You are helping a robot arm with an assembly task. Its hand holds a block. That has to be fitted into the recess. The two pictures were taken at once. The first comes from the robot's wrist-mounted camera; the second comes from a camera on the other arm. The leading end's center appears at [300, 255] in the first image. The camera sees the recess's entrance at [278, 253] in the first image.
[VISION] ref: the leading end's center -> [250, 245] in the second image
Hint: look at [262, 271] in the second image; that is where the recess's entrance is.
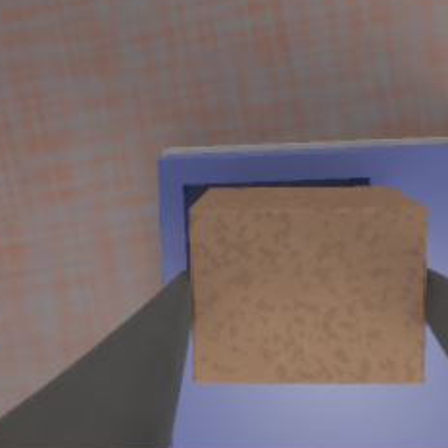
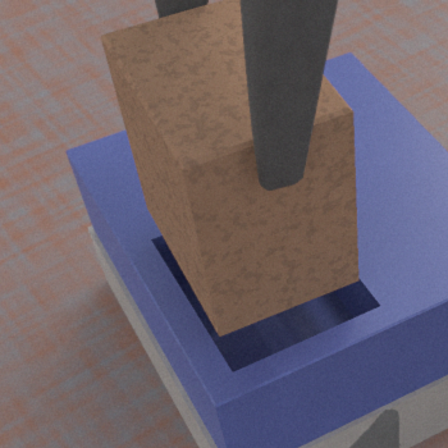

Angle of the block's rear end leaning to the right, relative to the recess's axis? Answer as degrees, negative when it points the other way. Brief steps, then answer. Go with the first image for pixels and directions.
Leading end at [300, 255]
30 mm back along its center line: [304, 279]
If it were straight, that would be at [310, 278]
The difference has a component of 5.5 px to the left
At about 4.85 px/mm, that's 5.5 / 4.85 = 1.1 mm
Its rear end leans asin(1.1 / 30) = 2° that way, so its leading end points to the right
So: -2
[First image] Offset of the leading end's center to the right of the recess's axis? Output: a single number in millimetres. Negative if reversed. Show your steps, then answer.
Leading end at [300, 255], recess at [278, 253]
Gap along the axis ≈ 4.0 mm
Pushed straight in, it lands at [299, 252]
Its miss has a component of 20.3 px to the right
Scale that way ≈ 4.02 px/mm
Offset = 20.3 / 4.02 = 5.0 mm
So: 5.0
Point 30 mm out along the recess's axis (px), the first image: [284, 275]
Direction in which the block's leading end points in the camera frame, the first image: [0.05, -0.13, 0.99]
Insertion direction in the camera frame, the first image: [0.02, -0.12, 0.99]
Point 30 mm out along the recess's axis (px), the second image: [244, 169]
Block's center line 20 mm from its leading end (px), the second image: [239, 180]
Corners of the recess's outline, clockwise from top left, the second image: [150, 239], [287, 186], [381, 305], [232, 372]
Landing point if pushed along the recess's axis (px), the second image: [252, 258]
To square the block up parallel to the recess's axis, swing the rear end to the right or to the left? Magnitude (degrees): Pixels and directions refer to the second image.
1 degree left
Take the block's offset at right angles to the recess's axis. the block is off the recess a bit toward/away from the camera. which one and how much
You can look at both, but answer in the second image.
away, 4.8 mm
